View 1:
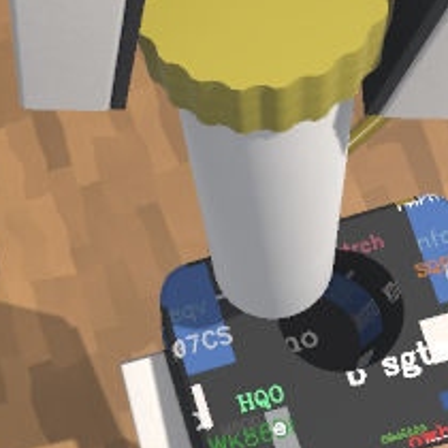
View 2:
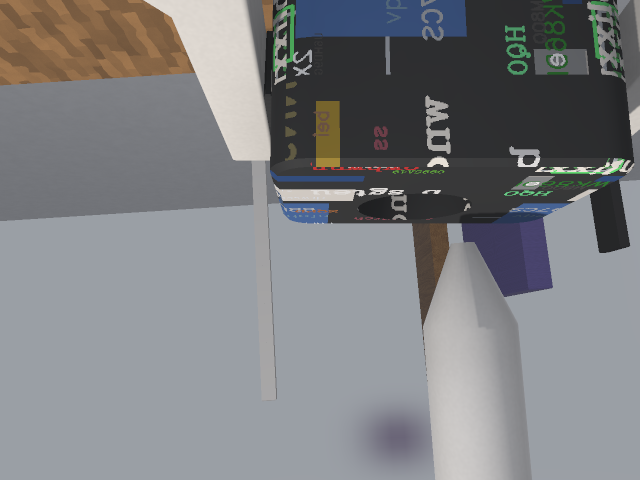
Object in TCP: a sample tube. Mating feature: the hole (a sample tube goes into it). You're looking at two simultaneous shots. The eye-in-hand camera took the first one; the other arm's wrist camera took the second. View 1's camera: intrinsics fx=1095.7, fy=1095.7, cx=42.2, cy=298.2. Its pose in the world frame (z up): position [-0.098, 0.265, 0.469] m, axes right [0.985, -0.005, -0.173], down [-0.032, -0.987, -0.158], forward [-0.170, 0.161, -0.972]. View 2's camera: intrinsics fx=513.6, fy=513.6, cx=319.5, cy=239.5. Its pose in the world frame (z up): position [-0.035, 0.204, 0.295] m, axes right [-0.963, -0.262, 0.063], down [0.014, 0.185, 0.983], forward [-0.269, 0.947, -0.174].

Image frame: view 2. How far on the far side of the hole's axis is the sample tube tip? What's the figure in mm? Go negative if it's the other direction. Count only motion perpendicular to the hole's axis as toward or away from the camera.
7.9
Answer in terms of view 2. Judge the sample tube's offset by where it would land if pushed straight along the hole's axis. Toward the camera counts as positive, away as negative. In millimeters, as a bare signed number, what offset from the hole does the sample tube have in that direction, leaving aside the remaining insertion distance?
-7.9
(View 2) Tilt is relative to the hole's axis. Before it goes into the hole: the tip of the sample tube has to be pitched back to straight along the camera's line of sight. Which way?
Away from the lens
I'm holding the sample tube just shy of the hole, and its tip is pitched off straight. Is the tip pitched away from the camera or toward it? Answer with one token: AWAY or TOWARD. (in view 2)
TOWARD
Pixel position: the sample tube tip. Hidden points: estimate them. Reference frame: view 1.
(274, 291)
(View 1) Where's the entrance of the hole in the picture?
(339, 310)
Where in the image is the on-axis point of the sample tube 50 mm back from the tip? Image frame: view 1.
(269, 184)
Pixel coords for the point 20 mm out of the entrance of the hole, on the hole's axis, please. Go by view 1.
(358, 288)
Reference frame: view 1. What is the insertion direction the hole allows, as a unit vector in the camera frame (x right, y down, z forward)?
[0.11, 0.18, 0.98]
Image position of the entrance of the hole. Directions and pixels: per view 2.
(413, 208)
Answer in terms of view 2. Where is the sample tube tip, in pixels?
(462, 242)
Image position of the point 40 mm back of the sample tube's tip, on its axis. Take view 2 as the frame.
(479, 442)
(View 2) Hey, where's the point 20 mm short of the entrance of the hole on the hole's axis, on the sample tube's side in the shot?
(417, 311)
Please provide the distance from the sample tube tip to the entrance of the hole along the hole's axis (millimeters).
5.9 mm
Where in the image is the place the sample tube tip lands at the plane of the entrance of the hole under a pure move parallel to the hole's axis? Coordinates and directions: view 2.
(461, 214)
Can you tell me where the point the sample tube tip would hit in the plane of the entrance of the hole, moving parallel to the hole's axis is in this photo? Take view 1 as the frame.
(270, 297)
